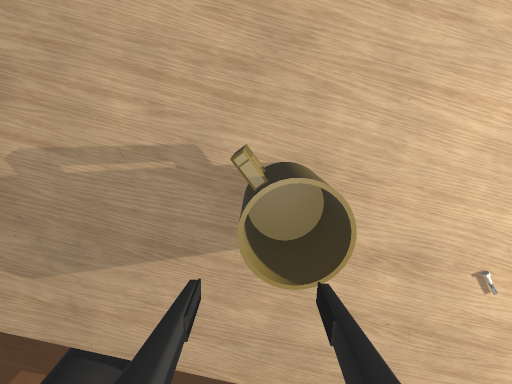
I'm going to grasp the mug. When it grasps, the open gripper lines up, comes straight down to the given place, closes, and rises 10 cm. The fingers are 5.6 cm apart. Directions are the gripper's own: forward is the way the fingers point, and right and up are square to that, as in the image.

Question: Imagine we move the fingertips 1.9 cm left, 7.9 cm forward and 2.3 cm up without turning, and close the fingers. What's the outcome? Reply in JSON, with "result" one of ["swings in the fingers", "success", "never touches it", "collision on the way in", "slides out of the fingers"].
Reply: {"result": "success"}

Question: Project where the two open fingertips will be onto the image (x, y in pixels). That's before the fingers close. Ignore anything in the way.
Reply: (194, 200) and (271, 202)

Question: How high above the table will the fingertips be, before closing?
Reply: 6.3 cm
